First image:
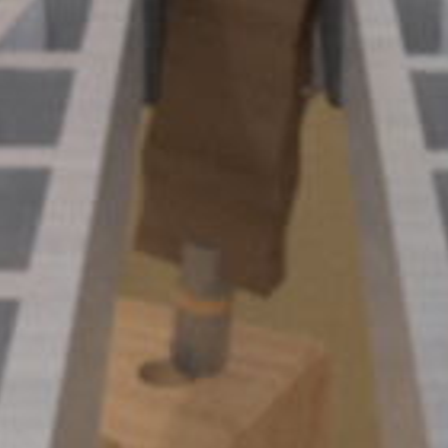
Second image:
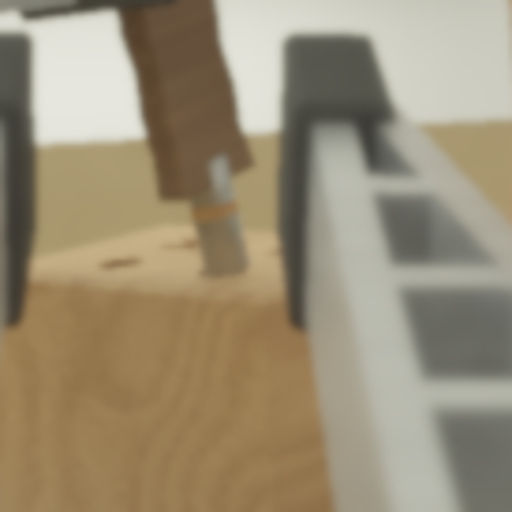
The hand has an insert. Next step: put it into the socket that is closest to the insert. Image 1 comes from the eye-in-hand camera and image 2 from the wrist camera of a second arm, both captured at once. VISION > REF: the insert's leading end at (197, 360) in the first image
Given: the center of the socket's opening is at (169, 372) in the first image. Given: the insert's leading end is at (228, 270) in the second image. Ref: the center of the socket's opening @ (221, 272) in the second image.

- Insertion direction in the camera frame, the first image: [-0.01, 0.98, 0.20]
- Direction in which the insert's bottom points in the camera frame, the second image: [0.23, 0.96, 0.15]
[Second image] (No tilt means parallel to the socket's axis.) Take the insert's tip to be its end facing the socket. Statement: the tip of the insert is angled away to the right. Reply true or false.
true
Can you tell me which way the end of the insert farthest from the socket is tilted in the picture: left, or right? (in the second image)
Left
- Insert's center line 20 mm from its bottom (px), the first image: (219, 170)
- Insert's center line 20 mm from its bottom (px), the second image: (189, 103)
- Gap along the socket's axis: 1 mm
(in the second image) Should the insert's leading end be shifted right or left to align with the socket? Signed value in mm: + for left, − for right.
1
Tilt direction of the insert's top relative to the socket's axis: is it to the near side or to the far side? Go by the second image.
Near side
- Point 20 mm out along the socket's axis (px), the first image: (169, 164)
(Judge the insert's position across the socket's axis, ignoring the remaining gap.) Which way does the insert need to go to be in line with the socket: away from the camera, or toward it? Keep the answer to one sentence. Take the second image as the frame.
It needs to go away from the camera.
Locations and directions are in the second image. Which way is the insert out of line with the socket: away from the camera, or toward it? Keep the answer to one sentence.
It is out of line toward the camera.
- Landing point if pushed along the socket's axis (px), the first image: (197, 366)
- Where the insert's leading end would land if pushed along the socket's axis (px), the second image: (228, 276)
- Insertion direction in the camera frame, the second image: [0.05, 1.00, 0.08]
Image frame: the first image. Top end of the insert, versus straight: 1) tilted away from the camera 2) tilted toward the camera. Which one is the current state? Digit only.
2
